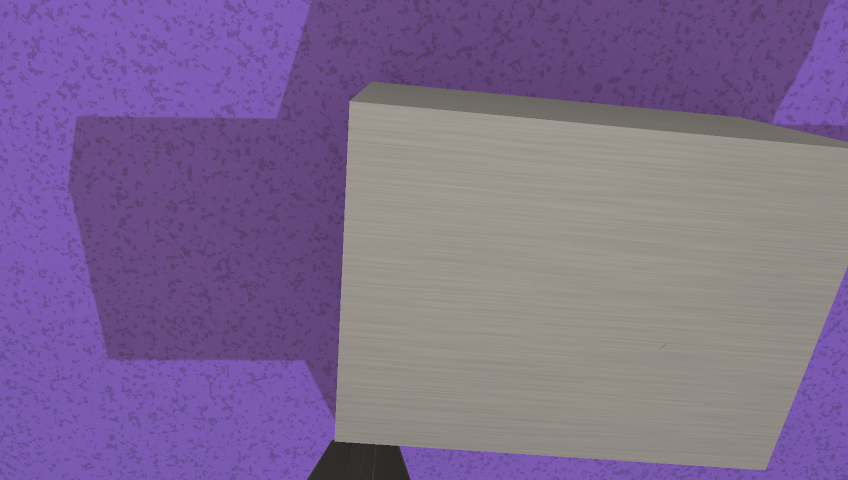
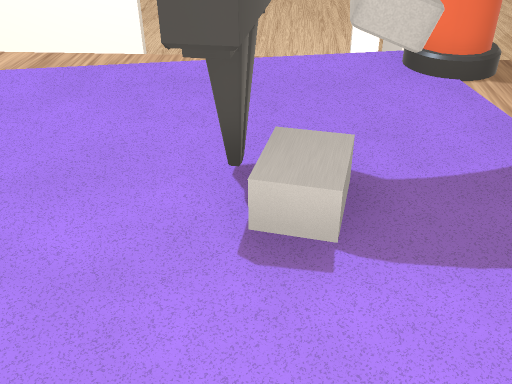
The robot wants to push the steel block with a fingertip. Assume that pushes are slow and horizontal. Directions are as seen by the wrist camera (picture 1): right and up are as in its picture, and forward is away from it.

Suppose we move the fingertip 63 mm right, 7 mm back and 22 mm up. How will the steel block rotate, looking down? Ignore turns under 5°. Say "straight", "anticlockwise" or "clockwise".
anticlockwise
